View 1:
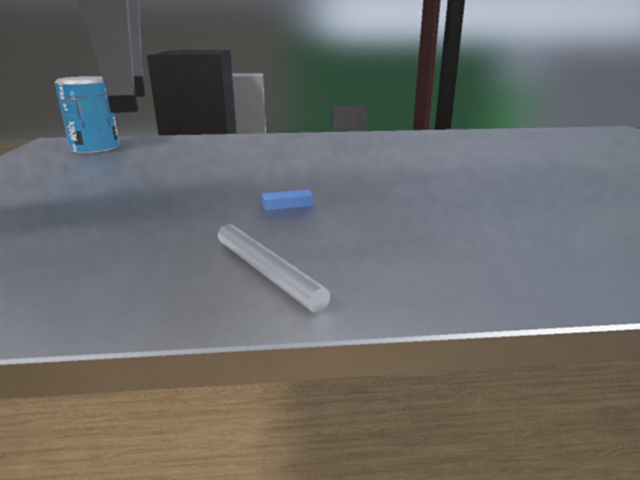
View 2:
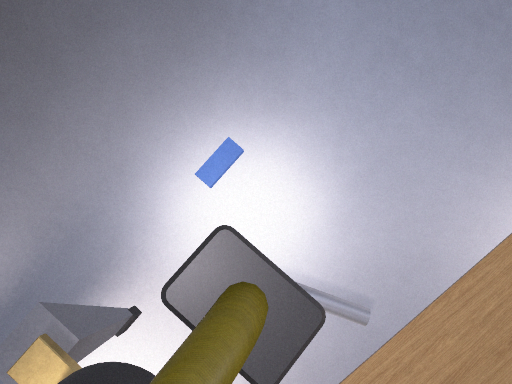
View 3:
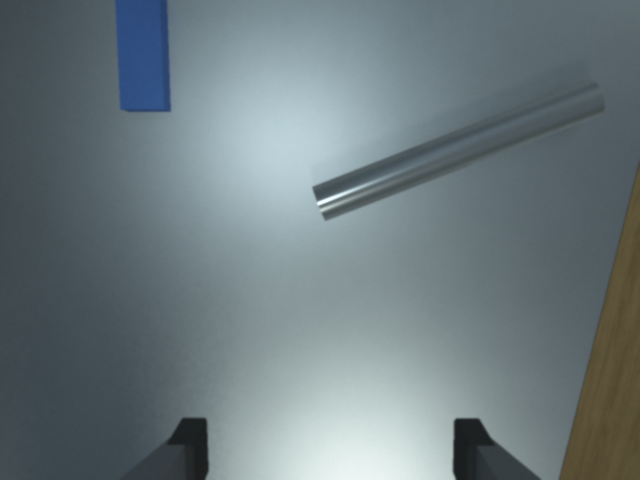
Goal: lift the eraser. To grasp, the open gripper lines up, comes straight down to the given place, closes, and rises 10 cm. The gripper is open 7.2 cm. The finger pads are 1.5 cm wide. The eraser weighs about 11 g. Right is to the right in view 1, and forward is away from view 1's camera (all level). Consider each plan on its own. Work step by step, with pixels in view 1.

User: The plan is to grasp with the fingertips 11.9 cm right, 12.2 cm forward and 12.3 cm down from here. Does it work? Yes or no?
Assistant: Open fingertips: (290, 191) and (305, 212)
Their height above the table: 0.4 cm
Way in: clear.
The fingers overlap it by 0.7 cm from their tips.
Width at the pads: 2.1 cm
Once gripped, the pads press on it head-on.
Weight: about 11 g
Center of mass: (287, 199), 1.0 cm horizontally from the middle of where it's gripped
The pads can hold that.
Answer: Yes

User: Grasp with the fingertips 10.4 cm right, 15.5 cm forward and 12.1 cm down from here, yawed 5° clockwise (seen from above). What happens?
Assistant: Open fingertips: (282, 181) and (289, 200)
Their height above the table: 0.6 cm
Way in: a finger hits the eraser at (297, 196).
Answer: A finger hits the eraser on the way in.
